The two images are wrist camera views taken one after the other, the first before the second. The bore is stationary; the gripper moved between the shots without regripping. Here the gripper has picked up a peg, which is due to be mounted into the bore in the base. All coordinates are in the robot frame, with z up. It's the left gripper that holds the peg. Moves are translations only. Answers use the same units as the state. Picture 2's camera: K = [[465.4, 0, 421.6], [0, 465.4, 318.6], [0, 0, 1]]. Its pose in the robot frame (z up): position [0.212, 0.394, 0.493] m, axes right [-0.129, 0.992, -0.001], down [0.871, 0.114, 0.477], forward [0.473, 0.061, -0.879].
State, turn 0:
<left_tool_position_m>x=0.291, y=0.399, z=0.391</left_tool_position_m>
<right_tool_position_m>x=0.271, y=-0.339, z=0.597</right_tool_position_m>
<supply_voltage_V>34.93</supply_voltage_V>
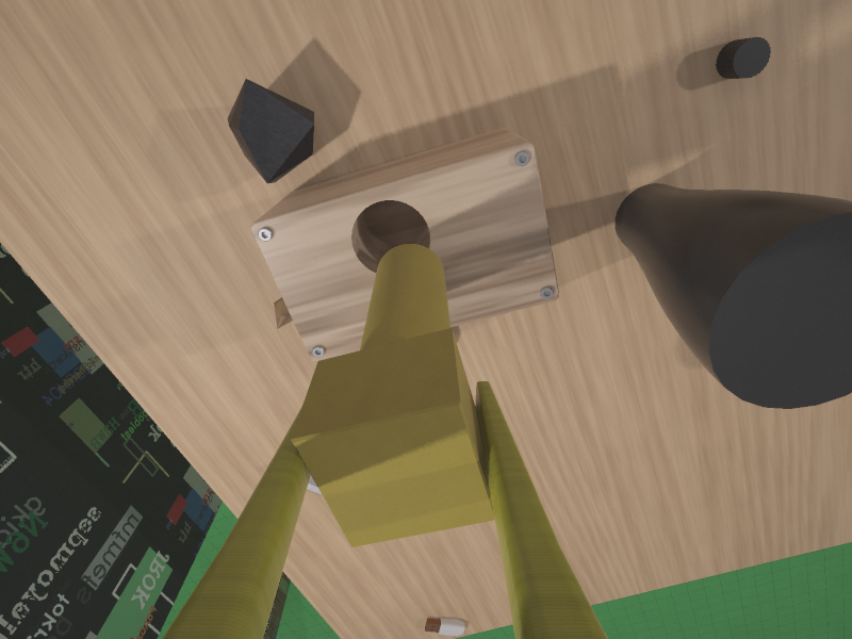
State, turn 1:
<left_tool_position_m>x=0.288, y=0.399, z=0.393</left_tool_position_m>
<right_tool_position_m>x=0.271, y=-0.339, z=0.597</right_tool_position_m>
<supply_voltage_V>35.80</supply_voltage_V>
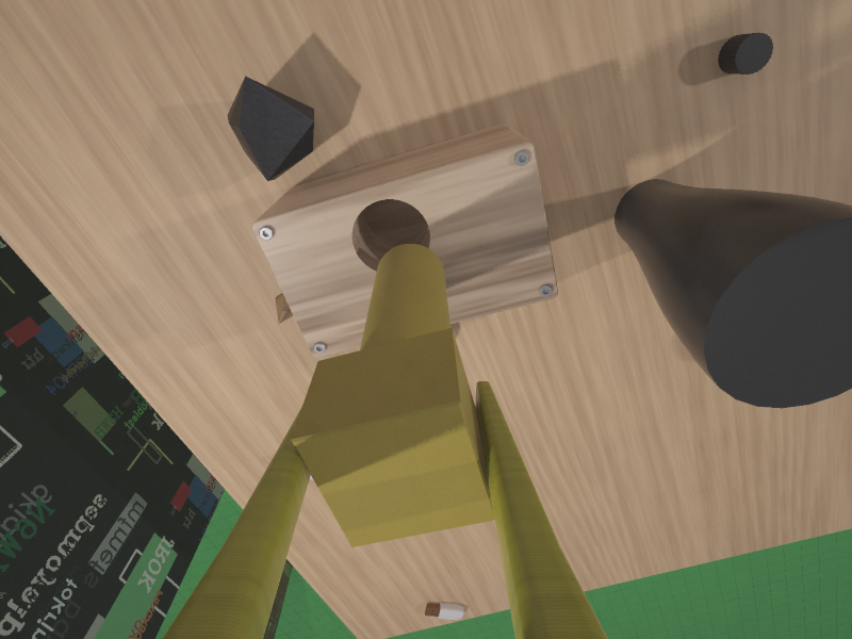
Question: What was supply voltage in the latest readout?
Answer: 35.80 V
